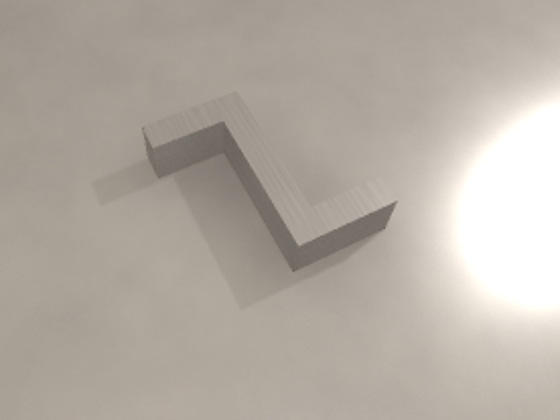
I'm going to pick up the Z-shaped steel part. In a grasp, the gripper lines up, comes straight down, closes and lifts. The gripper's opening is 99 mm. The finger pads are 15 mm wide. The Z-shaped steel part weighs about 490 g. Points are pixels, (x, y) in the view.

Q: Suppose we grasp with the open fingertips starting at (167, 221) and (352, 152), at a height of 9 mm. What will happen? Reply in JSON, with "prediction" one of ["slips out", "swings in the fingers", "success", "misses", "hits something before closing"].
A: {"prediction": "success"}
